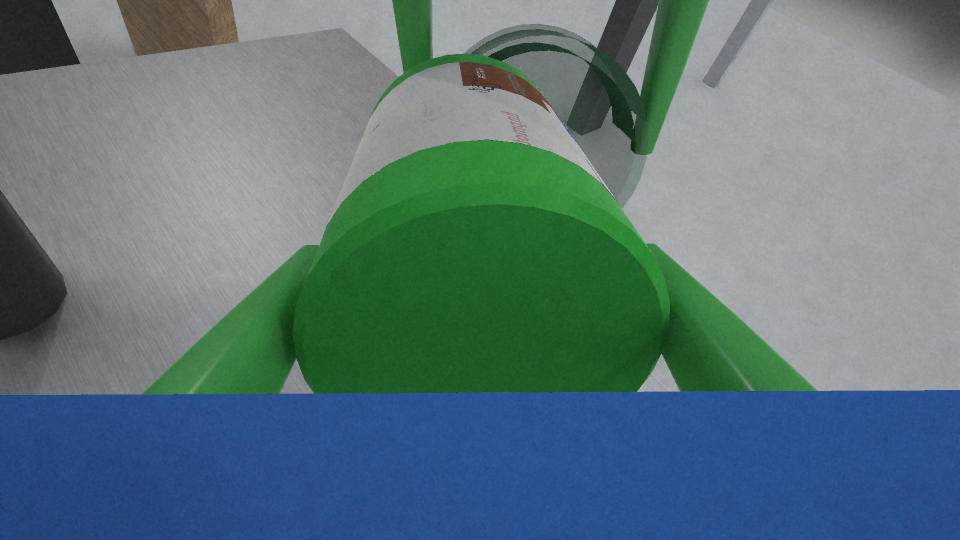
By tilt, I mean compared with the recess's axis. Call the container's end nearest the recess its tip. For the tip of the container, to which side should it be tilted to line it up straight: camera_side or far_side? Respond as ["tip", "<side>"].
["tip", "far_side"]
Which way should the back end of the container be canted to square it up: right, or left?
It should be canted left.
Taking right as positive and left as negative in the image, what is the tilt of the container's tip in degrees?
-3.0°
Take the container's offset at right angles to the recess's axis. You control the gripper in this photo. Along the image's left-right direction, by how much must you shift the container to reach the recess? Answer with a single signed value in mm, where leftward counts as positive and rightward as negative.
-23.6 mm
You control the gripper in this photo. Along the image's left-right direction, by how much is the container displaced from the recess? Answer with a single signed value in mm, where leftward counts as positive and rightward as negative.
+23.6 mm
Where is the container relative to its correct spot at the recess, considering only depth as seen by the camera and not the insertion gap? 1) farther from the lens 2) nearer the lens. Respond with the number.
2
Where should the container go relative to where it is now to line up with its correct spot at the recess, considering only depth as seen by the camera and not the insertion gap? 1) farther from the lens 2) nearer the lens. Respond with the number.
1
